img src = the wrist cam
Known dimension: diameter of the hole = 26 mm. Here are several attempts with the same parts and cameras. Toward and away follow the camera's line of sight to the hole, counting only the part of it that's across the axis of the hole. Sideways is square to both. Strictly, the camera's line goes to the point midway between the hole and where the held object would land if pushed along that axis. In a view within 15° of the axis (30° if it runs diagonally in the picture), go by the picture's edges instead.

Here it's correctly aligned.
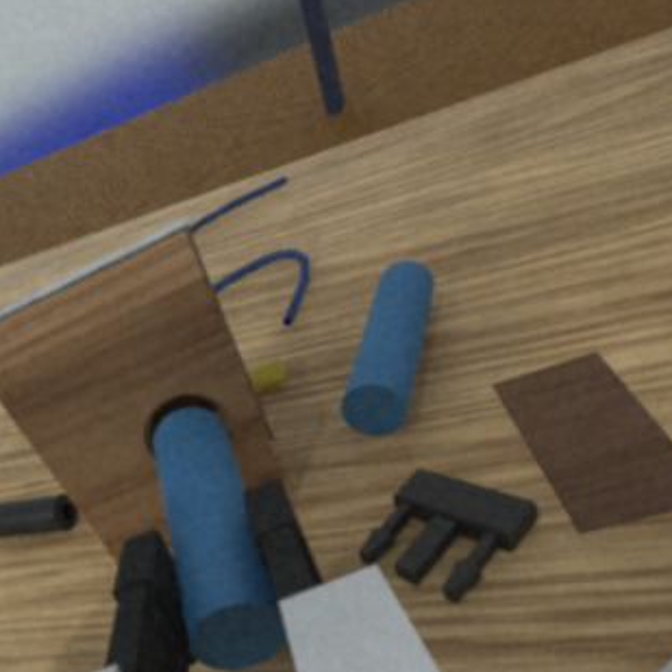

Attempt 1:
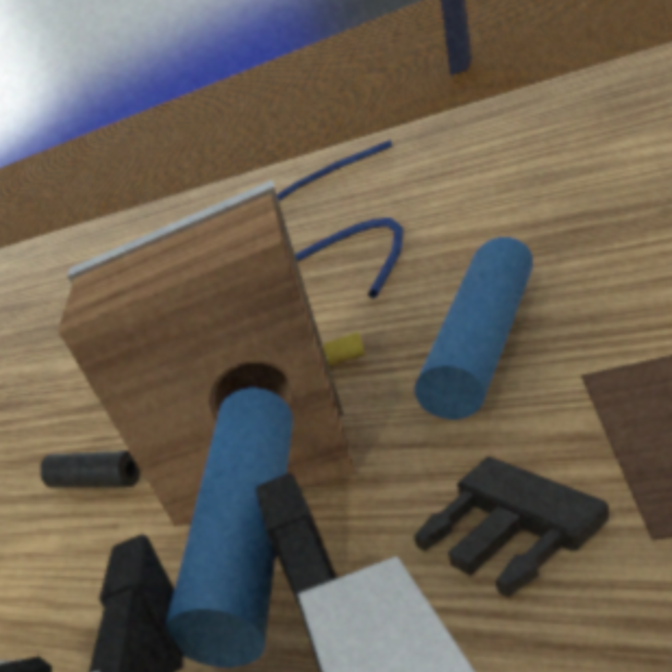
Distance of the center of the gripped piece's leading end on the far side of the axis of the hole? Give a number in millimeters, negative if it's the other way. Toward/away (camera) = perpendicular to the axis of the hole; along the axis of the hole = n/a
0
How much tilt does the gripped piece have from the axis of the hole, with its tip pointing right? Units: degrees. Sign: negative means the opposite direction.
11
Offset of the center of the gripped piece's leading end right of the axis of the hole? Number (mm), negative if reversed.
0
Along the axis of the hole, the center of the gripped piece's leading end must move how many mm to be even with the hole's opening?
11 mm

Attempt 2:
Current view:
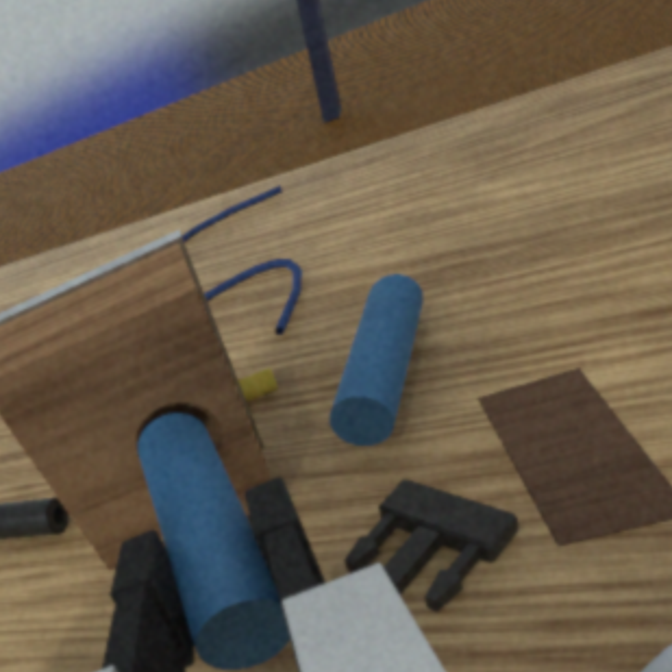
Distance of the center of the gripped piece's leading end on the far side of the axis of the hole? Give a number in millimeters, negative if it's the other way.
-3
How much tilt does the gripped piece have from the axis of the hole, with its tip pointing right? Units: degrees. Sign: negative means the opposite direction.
-5
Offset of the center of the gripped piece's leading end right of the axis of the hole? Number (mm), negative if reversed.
-2
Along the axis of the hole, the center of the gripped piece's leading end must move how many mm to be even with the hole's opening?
6 mm

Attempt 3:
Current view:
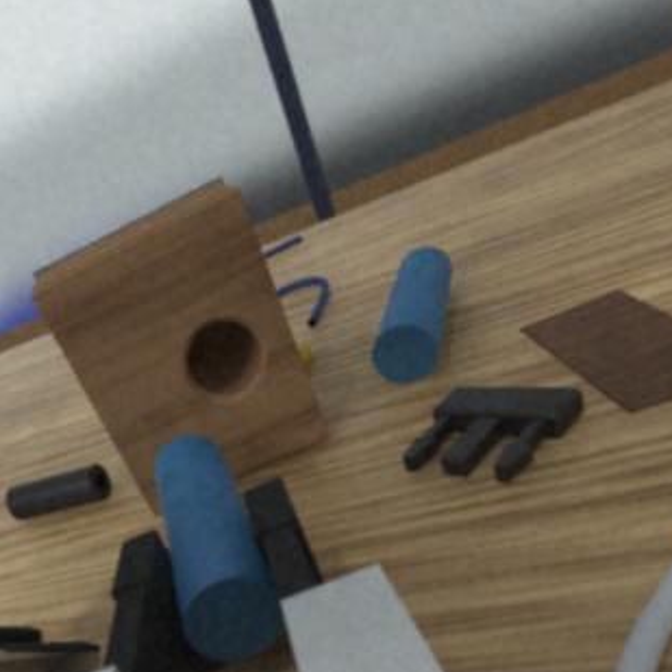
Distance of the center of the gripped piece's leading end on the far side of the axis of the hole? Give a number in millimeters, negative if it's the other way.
23
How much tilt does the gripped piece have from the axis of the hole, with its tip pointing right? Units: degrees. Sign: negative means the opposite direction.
0
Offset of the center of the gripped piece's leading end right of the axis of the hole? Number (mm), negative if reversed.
-25
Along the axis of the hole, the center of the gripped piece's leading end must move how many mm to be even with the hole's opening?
18 mm

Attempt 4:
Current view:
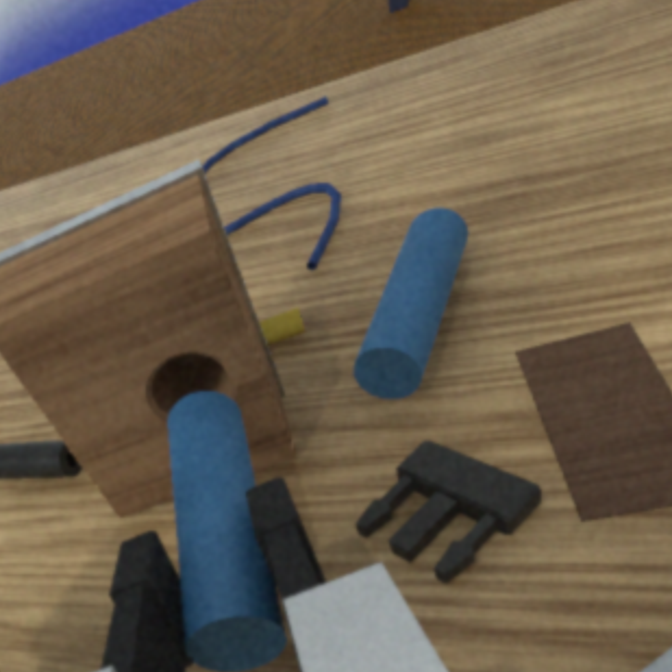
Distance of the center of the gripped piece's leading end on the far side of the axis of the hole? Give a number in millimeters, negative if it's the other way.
6
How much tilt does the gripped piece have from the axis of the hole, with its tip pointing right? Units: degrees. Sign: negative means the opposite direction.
0
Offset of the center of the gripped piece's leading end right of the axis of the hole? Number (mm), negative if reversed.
3
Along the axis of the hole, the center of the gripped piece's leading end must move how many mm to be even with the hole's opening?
9 mm
